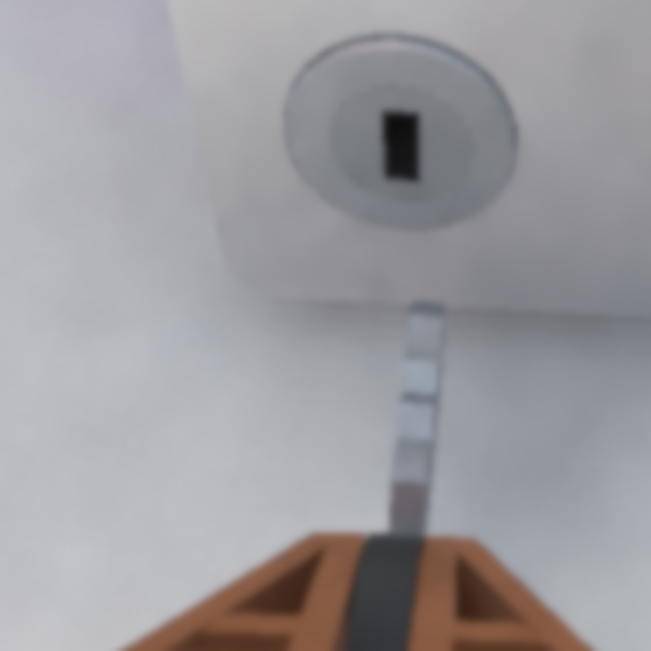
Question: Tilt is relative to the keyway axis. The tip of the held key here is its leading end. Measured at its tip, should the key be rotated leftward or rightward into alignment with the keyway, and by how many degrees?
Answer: Leftward, 2°

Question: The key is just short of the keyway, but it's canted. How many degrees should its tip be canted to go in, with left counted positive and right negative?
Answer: +2°

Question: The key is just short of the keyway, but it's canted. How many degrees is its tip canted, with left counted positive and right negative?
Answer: -2°

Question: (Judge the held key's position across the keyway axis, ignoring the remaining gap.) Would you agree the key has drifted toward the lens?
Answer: No

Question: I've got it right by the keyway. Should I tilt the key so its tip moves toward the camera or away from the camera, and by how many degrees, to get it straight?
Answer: Tip toward the camera, 2°

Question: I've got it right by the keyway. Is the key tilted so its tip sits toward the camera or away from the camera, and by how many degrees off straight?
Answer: Tip away from the camera, 2°

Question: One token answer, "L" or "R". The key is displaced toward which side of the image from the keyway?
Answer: R

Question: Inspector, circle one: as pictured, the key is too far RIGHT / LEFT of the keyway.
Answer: Right

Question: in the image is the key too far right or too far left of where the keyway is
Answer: too far right
